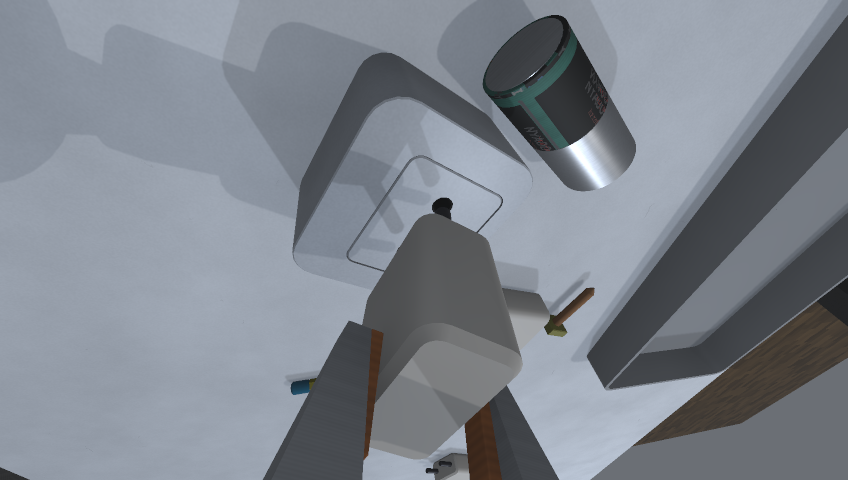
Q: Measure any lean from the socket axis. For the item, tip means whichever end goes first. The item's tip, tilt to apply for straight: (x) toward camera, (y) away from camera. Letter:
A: x

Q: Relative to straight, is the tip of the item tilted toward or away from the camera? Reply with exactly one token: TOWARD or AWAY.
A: AWAY

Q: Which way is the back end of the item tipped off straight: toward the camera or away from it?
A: The back end is tipped toward the camera.

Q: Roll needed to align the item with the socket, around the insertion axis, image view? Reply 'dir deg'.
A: cw 4

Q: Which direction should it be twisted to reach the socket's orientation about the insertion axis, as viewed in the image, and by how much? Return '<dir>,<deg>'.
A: clockwise,4

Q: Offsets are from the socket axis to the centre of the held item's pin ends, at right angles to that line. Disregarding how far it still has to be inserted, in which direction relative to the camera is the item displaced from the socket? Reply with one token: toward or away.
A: toward

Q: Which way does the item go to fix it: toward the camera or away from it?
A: Away from the camera, 1.6 mm.

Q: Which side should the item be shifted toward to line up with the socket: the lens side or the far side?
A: the far side

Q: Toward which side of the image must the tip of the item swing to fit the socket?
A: Left

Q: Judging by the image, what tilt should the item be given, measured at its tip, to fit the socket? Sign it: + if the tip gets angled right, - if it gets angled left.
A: -8°

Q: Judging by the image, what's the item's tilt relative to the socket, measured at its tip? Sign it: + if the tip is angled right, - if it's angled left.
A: 8°
